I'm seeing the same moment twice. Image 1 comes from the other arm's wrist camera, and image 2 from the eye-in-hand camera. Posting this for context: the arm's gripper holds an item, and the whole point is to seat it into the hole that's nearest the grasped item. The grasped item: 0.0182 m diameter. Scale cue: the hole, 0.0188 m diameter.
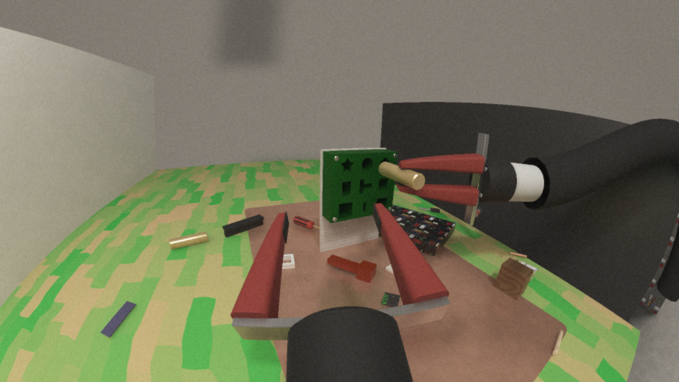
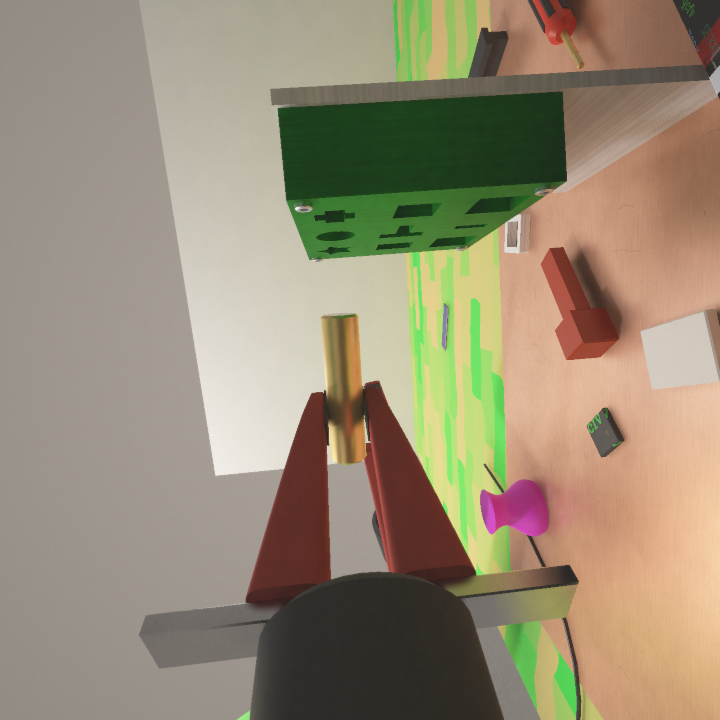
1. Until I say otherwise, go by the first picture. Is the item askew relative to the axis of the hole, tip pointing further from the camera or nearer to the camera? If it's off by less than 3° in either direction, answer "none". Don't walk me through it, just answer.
further

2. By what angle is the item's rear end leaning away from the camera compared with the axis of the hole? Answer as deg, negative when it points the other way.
-7

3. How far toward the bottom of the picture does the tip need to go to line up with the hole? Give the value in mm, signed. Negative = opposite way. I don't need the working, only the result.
2.0

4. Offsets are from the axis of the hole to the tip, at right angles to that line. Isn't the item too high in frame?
Yes

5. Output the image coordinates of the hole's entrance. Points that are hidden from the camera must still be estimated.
[367, 164]

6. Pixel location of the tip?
[384, 168]

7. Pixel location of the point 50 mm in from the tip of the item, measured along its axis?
[406, 177]

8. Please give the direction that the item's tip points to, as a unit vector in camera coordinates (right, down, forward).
[-0.35, -0.27, 0.89]

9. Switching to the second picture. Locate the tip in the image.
[339, 314]

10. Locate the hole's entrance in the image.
[335, 236]

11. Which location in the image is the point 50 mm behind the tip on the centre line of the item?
[345, 414]

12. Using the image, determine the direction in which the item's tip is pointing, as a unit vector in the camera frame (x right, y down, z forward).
[-0.06, -0.98, -0.18]

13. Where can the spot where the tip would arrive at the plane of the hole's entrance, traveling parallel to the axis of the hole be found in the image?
[332, 235]

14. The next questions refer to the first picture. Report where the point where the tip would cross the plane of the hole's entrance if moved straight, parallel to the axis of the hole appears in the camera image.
[368, 163]

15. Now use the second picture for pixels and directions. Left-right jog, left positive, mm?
-1.5 mm
